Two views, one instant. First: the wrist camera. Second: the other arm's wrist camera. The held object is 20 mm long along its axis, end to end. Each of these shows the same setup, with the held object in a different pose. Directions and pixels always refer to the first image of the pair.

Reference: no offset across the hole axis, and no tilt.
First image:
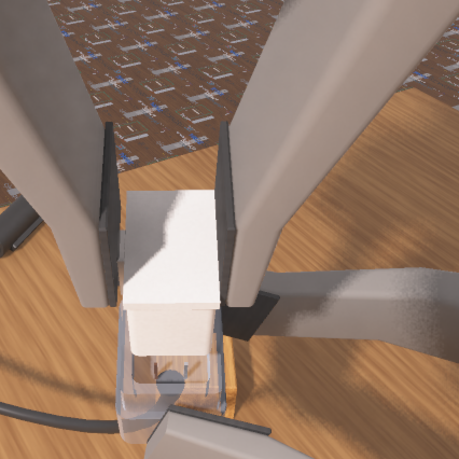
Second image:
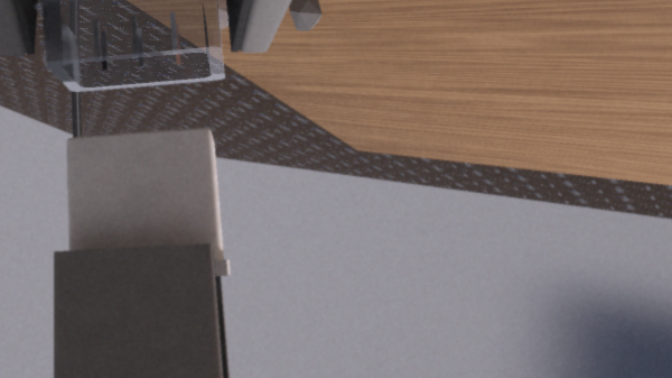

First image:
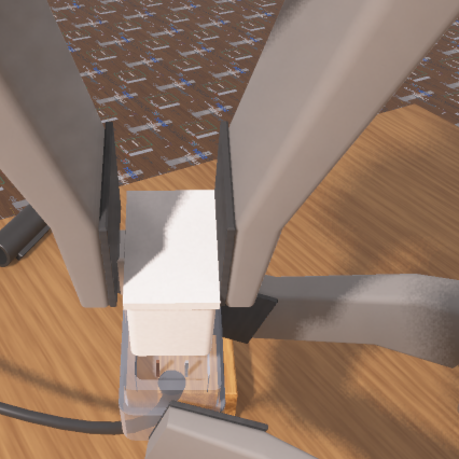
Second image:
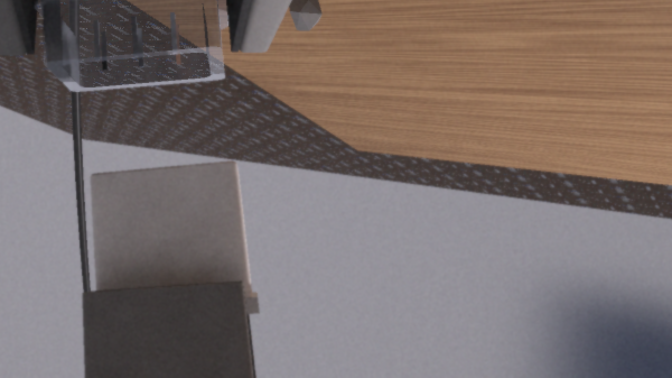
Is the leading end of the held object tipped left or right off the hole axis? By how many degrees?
0°
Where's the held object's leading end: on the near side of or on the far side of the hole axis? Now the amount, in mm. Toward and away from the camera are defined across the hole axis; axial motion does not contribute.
3.3 mm to the near side
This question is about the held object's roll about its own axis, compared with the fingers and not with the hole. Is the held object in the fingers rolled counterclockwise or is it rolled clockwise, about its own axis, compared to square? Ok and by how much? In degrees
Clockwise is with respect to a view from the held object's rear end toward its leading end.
0°
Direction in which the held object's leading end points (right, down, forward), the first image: [0.00, 0.53, 0.85]

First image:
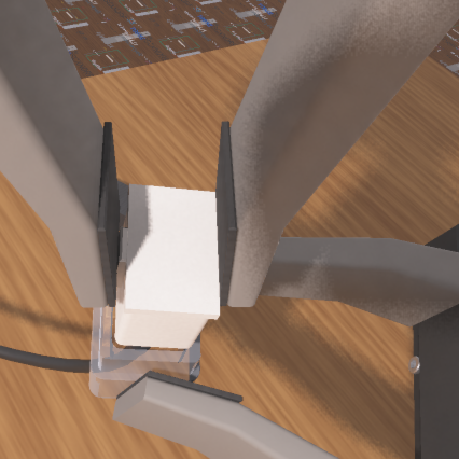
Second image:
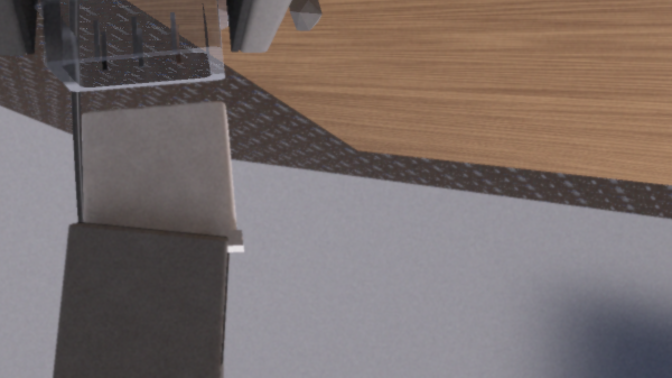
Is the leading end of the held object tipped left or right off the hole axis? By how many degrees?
2° left
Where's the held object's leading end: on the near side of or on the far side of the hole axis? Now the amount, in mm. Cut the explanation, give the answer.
2.3 mm to the near side
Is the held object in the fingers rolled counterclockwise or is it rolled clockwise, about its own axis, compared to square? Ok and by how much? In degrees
1° clockwise
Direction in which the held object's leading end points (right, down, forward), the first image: [-0.17, 0.40, 0.90]

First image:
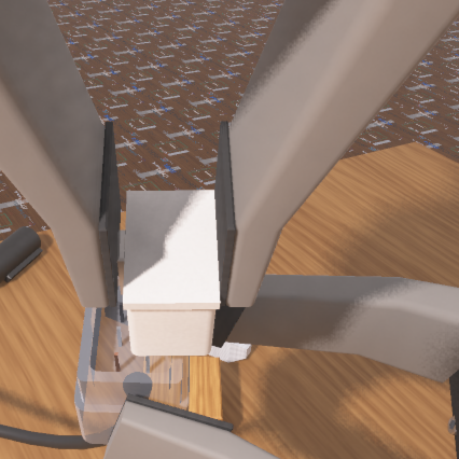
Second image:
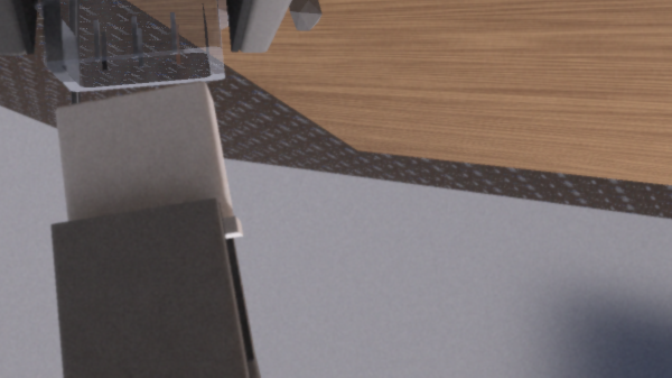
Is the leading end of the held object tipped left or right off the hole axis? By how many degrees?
0°
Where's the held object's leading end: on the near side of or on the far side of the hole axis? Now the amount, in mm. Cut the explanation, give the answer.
0.9 mm to the near side
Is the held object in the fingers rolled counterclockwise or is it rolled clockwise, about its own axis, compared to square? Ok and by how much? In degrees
0°
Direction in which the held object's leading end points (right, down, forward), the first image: [0.00, 0.53, 0.85]

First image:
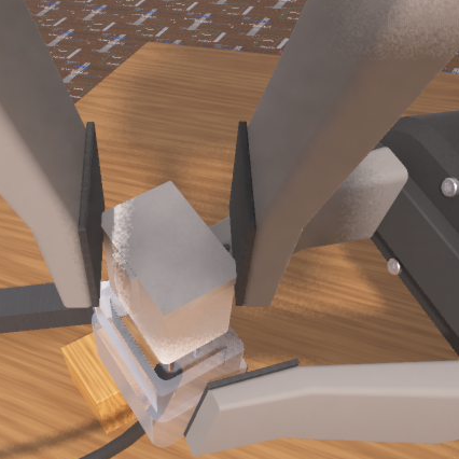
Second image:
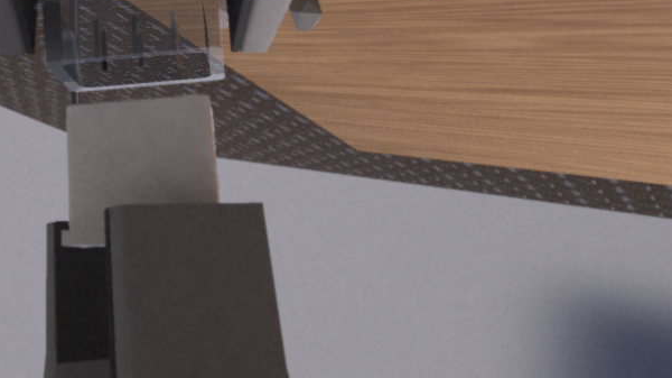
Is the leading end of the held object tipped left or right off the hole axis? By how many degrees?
0°
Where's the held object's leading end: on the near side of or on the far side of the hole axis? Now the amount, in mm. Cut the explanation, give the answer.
0.1 mm to the near side
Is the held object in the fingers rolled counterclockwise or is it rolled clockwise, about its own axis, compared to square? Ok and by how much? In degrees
31° counterclockwise
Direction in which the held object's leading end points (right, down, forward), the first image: [0.00, 0.53, 0.85]

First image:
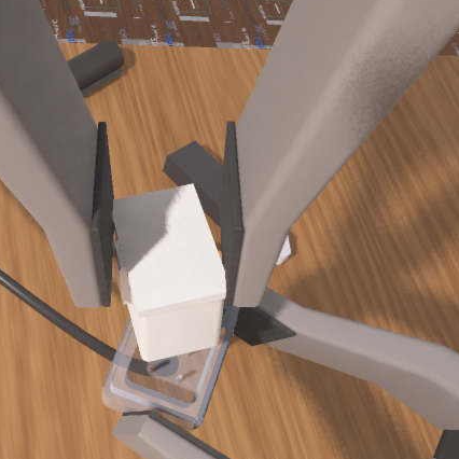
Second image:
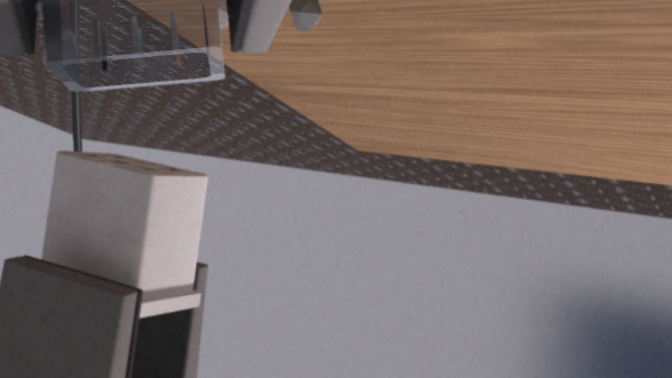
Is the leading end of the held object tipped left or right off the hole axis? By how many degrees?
6° right
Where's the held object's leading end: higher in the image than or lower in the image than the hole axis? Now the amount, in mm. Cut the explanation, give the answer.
4.2 mm higher
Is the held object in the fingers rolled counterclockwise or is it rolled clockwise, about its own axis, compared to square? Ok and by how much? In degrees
14° counterclockwise
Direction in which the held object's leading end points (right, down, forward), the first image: [0.00, 0.53, 0.85]
